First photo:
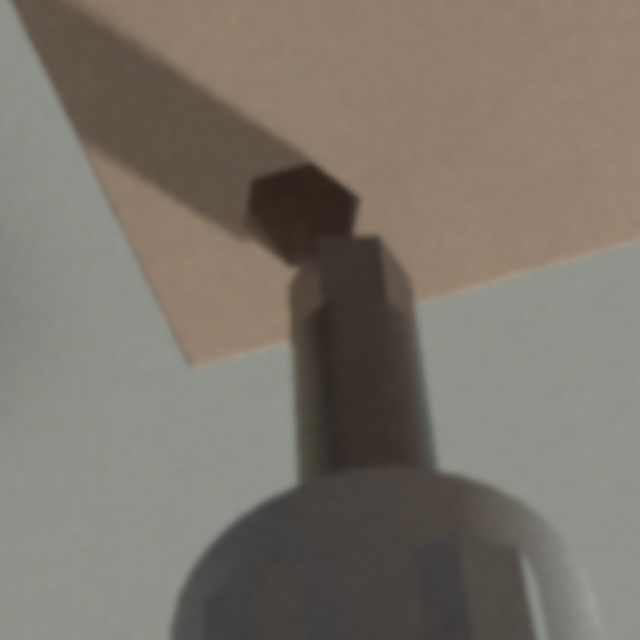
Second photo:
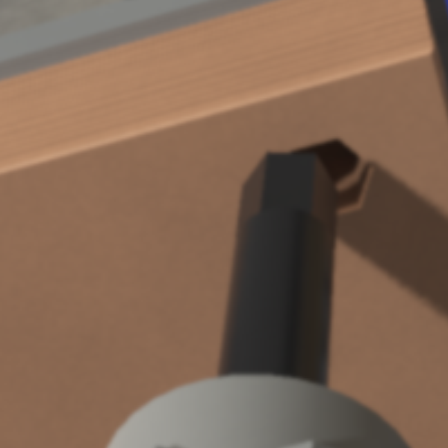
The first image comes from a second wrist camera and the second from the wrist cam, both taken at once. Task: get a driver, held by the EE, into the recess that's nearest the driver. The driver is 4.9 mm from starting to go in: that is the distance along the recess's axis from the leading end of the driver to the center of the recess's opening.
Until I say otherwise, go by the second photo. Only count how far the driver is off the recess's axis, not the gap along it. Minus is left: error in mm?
-3.3 mm

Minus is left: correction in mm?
3.3 mm

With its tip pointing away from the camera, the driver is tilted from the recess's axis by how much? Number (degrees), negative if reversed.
-3

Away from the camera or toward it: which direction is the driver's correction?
Away from the camera.

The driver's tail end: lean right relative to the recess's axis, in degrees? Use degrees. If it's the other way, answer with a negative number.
-4

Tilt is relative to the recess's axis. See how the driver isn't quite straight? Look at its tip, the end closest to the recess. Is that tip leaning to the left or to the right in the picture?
Right

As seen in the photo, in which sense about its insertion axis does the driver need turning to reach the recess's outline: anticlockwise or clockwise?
anticlockwise

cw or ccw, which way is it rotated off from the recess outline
cw
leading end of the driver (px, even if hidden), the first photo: [349, 279]
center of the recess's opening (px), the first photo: [301, 215]
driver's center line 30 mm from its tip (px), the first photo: [373, 531]
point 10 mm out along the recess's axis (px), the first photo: [295, 290]
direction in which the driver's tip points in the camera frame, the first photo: [-0.09, -0.51, 0.85]
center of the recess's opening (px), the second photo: [325, 180]
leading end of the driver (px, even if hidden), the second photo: [290, 184]
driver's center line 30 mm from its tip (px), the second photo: [270, 403]
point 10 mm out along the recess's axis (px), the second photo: [329, 237]
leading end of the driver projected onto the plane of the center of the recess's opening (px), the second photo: [289, 157]
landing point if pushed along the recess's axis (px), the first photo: [350, 242]

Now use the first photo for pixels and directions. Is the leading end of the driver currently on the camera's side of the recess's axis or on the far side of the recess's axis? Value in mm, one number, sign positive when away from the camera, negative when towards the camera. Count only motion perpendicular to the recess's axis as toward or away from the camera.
2.0

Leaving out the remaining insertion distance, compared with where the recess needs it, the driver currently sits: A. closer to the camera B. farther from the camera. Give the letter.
B
